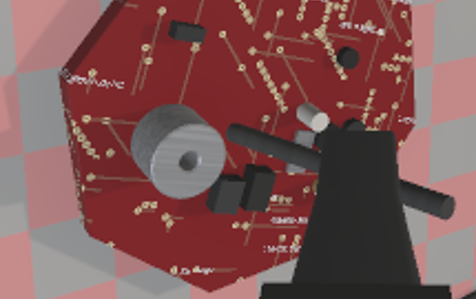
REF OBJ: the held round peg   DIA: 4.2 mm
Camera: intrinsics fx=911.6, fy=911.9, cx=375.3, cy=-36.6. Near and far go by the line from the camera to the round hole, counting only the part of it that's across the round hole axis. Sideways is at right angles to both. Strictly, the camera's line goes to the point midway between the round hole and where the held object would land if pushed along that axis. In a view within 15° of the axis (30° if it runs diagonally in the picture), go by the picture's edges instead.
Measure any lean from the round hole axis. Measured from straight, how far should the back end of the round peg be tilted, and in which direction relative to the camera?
8°, toward the camera

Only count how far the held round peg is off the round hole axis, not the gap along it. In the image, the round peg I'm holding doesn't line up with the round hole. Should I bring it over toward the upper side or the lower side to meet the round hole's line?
lower

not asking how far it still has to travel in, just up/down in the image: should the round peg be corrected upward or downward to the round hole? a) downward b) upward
a

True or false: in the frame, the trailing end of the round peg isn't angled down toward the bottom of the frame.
True
